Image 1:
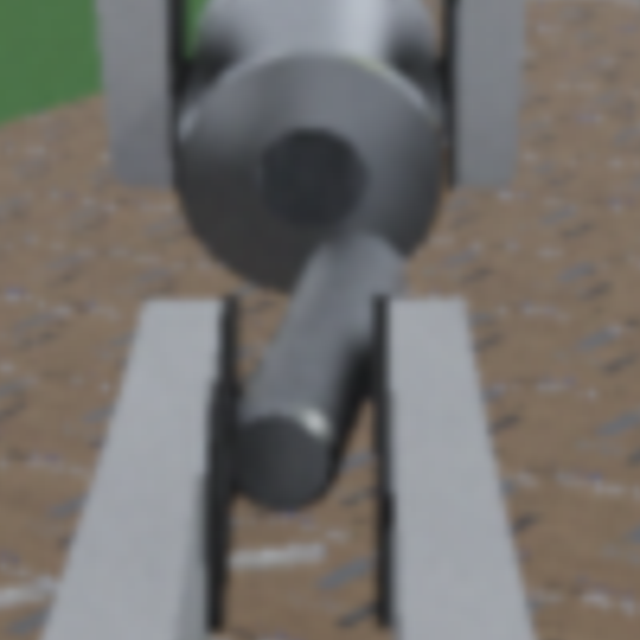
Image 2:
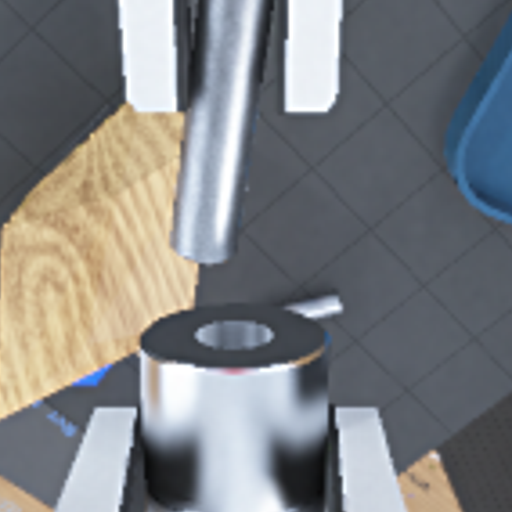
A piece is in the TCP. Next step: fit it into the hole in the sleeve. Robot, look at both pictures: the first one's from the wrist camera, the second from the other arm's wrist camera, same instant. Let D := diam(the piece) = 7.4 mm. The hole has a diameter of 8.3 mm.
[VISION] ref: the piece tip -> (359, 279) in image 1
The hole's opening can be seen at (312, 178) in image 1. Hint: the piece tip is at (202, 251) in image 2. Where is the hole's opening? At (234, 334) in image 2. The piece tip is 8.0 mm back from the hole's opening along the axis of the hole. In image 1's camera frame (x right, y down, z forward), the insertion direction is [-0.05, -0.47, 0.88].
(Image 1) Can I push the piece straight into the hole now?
No. Tilt the piece's tail end 9° to the right and 8° further from the camera, pivoting on its tip. Move the piece 4 mm to the left and 4 mm nearer to the camera. Then push it straight in.
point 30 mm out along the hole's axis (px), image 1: (305, 372)
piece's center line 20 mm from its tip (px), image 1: (314, 379)
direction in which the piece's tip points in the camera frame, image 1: [0.10, -0.35, 0.93]
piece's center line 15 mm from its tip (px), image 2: (220, 119)
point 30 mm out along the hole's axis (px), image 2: (231, 49)
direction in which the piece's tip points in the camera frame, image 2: [-0.15, 0.82, 0.55]
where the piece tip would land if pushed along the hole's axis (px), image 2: (203, 320)
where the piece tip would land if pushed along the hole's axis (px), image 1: (358, 232)
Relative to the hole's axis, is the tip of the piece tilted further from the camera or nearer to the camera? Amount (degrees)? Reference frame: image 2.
8° further
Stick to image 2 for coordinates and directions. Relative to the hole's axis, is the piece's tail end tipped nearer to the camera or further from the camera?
nearer
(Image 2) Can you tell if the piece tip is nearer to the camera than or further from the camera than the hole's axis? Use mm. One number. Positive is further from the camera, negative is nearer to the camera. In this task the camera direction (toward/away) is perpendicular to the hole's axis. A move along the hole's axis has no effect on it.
5
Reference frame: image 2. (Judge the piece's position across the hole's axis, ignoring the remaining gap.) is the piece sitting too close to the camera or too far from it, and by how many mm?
too far from the camera, 5 mm
